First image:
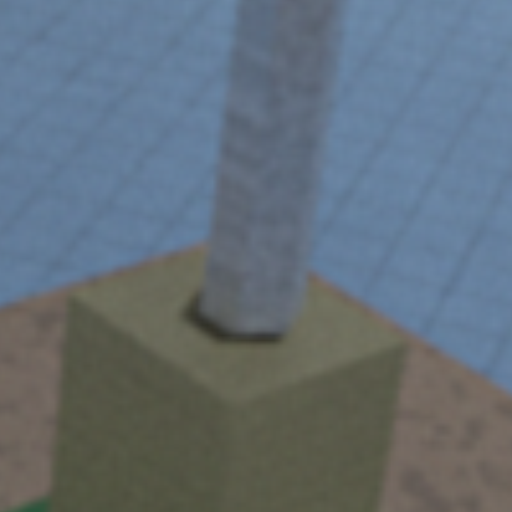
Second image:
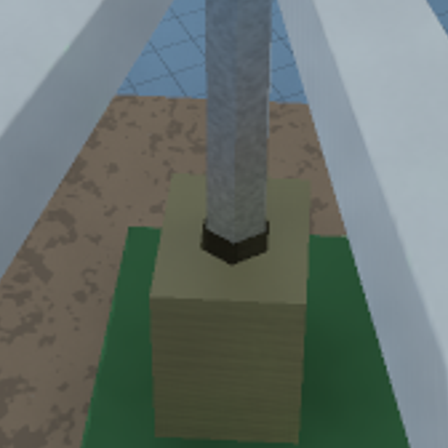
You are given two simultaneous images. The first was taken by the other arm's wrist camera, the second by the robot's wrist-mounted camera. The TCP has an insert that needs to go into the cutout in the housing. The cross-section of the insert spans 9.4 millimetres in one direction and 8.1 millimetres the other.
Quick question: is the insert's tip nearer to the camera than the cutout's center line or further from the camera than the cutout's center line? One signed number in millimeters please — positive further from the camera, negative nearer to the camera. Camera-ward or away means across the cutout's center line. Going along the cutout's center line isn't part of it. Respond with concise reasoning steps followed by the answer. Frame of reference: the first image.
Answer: The first image: leading end at (251, 311), cutout at (237, 316)
The second image: leading end at (237, 218), cutout at (235, 234)
Let g be the gap along the axis, d the offset away from the first image's camera, and s the offset to the right in the first image
s ≈ 1.2 mm
In the first image it looks 0.6 mm out along the axis: 0.87 g + 0.49 d = 0.6
In the second image it looks 2.2 mm out along the axis: 0.67 g - 0.47 d + 0.57 s = 2.2
Solving: g = 1.4 mm, d = -1.2 mm
Answer: -1.2

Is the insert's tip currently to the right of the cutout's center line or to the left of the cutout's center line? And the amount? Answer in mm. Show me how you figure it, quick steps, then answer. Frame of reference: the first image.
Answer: Leading end at (251, 311), cutout at (237, 316)
Gap along the axis ≈ 1.3 mm
Pushed straight in, it lands at (249, 324)
Its miss has a component of 13.1 px to the right
Scale that way ≈ 11.26 px/mm
Offset = 13.1 / 11.26 = 1.2 mm
Answer: right, 1.2 mm

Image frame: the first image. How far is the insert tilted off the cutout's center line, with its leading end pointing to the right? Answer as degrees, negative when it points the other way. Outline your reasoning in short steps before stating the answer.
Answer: Leading end at (251, 311)
20 mm back along its center line: (278, 106)
If it were straight, that would be at (278, 106)
The difference has a component of 0.0 px to the right
At about 11.83 px/mm, that's 0.0 / 11.83 = 0.0 mm
Its top leans asin(0.0 / 20) = 0° that way
Answer: 0
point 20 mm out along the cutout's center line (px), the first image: (263, 113)
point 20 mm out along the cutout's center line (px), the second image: (236, 127)
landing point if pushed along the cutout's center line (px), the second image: (237, 225)

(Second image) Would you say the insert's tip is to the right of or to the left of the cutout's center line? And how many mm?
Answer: right, 0.2 mm
